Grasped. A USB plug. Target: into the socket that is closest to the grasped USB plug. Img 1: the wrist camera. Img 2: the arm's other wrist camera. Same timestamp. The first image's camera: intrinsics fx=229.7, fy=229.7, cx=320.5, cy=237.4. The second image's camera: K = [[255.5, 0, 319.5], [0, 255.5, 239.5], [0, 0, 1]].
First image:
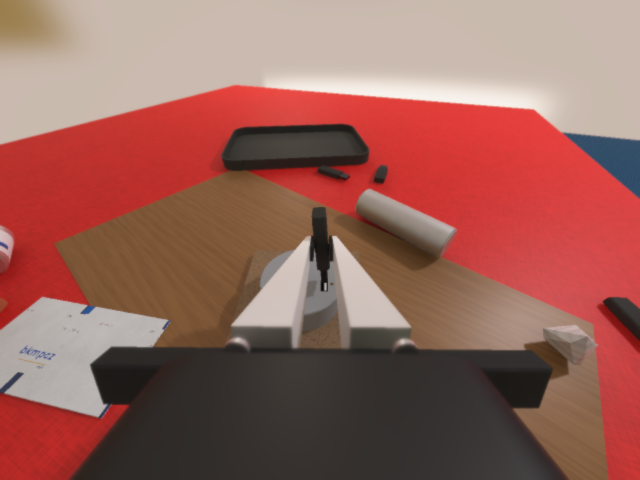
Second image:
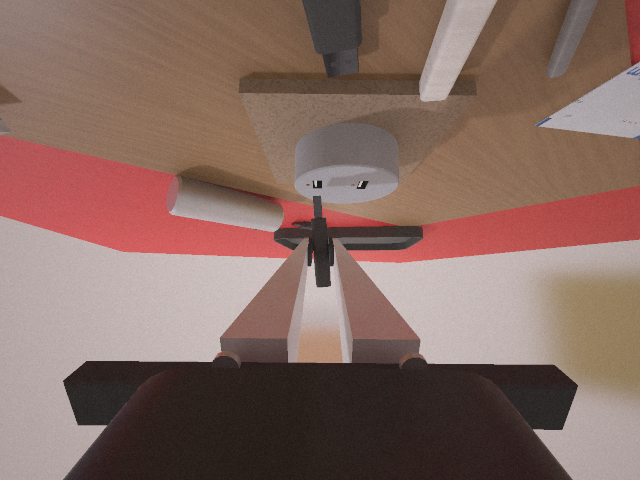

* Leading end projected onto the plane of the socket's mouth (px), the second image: (317, 184)
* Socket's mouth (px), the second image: (317, 184)
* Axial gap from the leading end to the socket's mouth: 7.5 mm
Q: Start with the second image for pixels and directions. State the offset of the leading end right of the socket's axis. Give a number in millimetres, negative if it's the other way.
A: -0.2
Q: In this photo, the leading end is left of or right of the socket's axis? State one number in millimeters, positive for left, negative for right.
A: 0.2
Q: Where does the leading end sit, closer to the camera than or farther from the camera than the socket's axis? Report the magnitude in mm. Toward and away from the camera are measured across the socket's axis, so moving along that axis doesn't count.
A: 0.0 mm
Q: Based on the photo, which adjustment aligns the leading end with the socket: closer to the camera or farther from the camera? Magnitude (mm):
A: 0.0 mm
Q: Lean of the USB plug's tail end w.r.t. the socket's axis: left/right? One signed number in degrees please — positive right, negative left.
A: 5
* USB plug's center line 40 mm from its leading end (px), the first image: (320, 226)
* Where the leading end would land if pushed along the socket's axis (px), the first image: (324, 284)
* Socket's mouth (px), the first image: (324, 284)
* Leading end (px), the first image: (324, 277)
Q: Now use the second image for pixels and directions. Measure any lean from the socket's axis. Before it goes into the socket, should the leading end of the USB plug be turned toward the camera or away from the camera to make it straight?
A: away
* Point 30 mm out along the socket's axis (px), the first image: (324, 254)
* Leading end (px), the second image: (316, 197)
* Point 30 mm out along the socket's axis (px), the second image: (316, 236)
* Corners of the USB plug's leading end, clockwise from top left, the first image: (321, 272), (327, 271), (328, 283), (321, 283)
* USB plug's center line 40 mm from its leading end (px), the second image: (322, 268)
